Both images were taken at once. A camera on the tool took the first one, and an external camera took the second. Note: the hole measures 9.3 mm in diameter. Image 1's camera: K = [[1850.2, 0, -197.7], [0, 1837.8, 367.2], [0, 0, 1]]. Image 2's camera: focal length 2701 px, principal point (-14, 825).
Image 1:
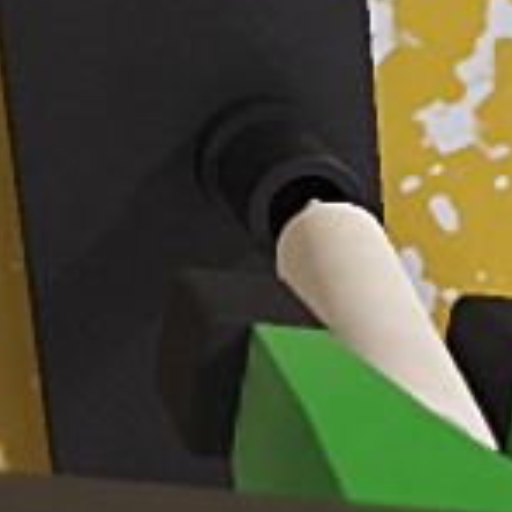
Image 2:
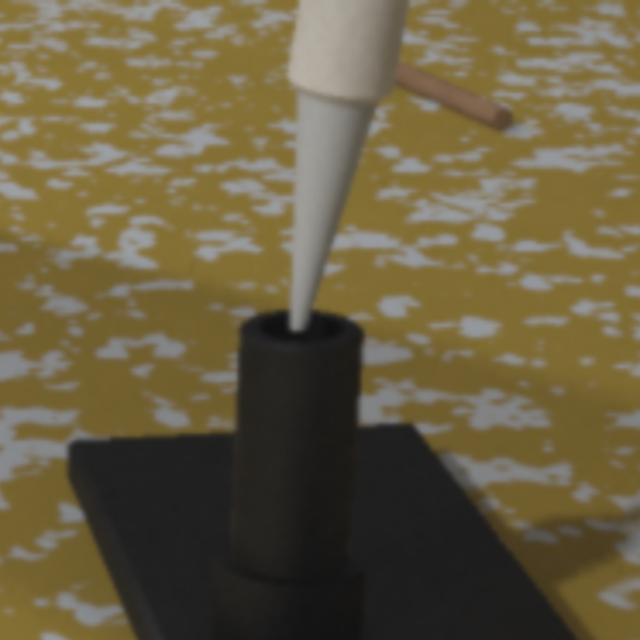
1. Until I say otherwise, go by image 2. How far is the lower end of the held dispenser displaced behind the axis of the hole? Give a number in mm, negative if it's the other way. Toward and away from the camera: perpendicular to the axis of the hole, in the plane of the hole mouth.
-1.0

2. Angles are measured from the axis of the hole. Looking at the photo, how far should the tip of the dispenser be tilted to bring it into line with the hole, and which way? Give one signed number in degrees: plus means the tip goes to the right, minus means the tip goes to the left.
7°

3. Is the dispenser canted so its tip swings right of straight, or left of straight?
Left
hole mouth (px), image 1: (308, 214)
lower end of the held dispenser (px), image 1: (313, 207)
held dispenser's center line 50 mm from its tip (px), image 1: (352, 310)
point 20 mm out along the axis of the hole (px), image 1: (342, 254)
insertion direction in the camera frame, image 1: [0.08, -0.29, 0.95]
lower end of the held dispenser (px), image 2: (297, 328)
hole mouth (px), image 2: (301, 327)
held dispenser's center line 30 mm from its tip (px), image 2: (346, 49)
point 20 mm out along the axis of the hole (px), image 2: (311, 143)
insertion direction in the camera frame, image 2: [0.00, 0.88, 0.48]
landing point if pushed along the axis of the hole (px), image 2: (297, 330)
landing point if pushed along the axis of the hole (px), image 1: (313, 206)
